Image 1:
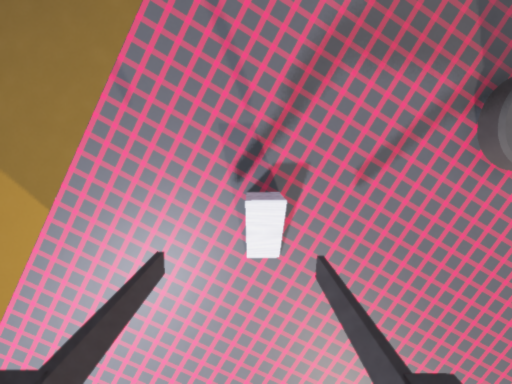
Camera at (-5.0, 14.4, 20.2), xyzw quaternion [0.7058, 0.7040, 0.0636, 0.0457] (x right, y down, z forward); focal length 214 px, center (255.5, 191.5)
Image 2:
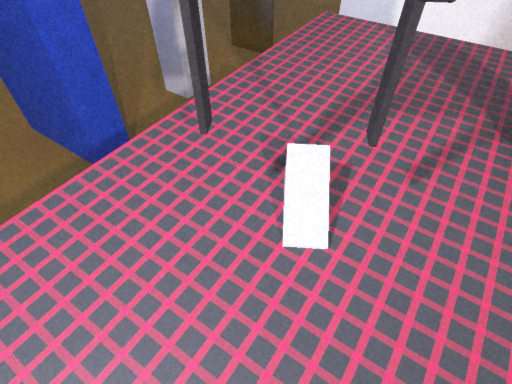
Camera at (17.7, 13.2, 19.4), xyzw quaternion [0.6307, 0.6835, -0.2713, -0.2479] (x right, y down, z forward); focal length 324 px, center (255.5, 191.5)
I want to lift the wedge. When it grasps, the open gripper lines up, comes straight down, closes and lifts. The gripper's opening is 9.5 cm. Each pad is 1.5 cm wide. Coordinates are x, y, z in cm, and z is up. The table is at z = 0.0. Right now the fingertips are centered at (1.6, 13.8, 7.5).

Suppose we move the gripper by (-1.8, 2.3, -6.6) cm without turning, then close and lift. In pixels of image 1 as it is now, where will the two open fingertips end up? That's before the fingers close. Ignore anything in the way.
(217, 208) and (319, 211)

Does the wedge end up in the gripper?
Yes.
